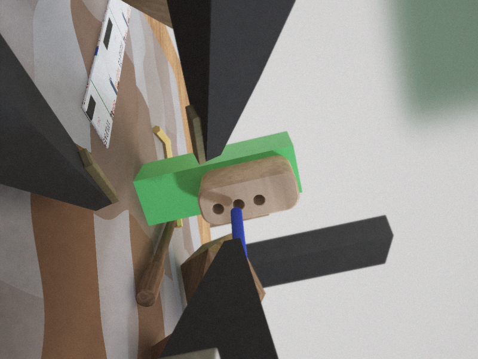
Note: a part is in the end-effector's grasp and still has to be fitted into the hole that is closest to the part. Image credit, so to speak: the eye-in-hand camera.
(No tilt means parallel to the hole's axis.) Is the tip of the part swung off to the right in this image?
No.

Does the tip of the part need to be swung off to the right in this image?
Yes.

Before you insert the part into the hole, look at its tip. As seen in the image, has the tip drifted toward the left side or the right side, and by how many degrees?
The left side, 3 degrees

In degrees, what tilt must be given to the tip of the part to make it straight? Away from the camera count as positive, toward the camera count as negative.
+6°

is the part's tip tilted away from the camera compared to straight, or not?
no

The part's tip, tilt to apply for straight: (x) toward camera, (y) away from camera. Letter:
y

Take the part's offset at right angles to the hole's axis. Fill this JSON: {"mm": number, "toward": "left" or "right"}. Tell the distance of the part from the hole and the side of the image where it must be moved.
{"mm": 1.0, "toward": "right"}

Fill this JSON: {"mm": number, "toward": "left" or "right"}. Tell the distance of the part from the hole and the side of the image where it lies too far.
{"mm": 1.0, "toward": "left"}

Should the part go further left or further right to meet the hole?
right
